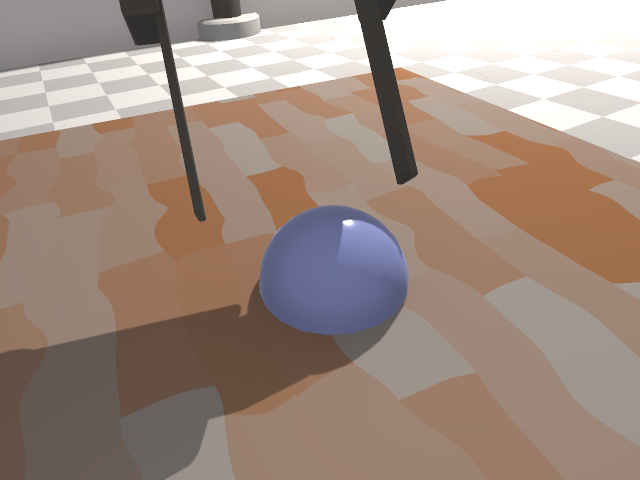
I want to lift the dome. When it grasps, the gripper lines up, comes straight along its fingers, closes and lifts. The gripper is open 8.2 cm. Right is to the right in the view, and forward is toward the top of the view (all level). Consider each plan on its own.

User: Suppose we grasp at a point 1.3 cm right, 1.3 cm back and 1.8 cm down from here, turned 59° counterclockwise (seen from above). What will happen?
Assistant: It's held firmly, and lifts cleanly.

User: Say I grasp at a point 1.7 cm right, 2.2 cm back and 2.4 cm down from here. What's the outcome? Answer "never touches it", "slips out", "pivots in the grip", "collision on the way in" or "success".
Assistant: success

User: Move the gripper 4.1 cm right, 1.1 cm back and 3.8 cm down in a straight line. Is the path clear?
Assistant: No

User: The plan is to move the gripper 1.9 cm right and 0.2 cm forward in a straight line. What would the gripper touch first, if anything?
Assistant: Nothing
